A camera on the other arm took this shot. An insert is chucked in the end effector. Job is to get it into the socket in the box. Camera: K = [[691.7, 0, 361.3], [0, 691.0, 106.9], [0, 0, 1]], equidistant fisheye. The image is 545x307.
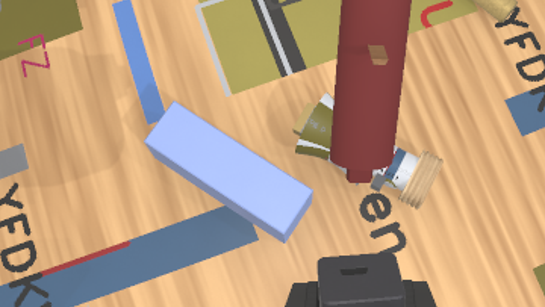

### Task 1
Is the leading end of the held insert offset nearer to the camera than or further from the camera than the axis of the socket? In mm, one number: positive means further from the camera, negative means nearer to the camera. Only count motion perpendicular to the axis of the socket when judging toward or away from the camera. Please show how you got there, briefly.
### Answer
Leading end at (359, 180), socket at (354, 271)
Gap along the axis ≈ 19.6 mm
Pushed straight in, it lands at (359, 259)
Its miss has a component of 12.0 px further from the camera
Scale that way ≈ 3.04 px/mm
Offset = 12.0 / 3.04 = 3.9 mm
=> 3.9

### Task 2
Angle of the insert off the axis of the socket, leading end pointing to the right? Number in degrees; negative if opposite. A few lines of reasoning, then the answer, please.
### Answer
Leading end at (359, 180)
30 mm back along its center line: (373, 35)
If it were straight, that would be at (358, 35)
The difference has a component of 15.2 px to the right
At about 5.7 px/mm, that's 15.2 / 5.7 = 2.7 mm
Its rear end leans asin(2.7 / 30) = 5° that way, so its leading end points to the left
=> -5

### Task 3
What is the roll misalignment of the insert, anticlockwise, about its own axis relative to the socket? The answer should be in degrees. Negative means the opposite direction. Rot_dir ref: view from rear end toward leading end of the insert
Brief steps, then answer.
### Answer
Across its leading end, its midline runs from (346, 180) to (372, 181)
Matched to the socket, that would run from (346, 180) to (372, 180)
So it's rolled about 2° clockwise
=> -2
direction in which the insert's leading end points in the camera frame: [-0.08, 0.90, 0.43]
